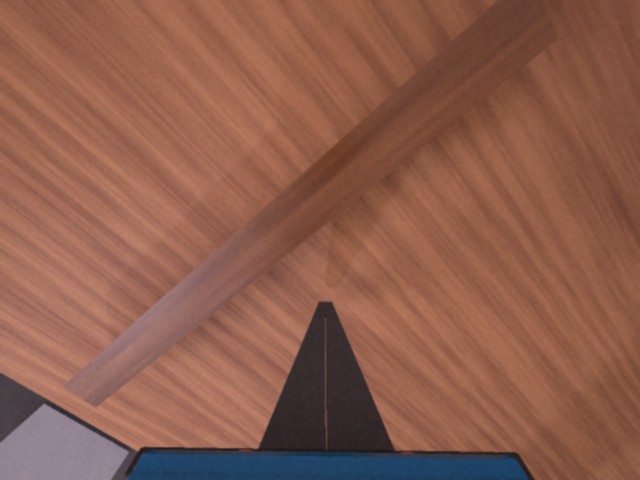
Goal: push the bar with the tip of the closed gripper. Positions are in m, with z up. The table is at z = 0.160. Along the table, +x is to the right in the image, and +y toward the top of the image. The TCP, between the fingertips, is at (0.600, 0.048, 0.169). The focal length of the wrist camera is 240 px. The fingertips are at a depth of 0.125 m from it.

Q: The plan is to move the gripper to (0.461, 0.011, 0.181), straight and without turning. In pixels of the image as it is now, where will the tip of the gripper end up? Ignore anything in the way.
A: (64, 377)

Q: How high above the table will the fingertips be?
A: 0.021 m

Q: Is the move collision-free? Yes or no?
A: No

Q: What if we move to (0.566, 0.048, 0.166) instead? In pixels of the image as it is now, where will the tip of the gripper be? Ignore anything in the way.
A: (262, 304)

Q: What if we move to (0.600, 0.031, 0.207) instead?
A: (325, 401)

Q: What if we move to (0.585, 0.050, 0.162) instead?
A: (298, 295)
